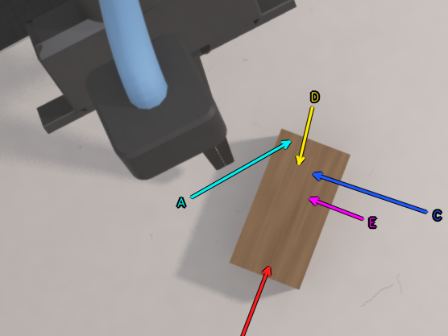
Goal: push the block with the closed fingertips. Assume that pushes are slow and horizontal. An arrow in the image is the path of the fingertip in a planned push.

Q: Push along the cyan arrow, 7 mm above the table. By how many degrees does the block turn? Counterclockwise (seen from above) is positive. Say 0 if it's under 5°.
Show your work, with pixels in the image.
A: The push goes from [191, 197] to [289, 141].
In the image, it goes mostly right.
The center of mass is at [290, 209].
The push's line passes above the center of mass.
Pushing right, above the center of mass, turns it clockwise.
Answer: -11
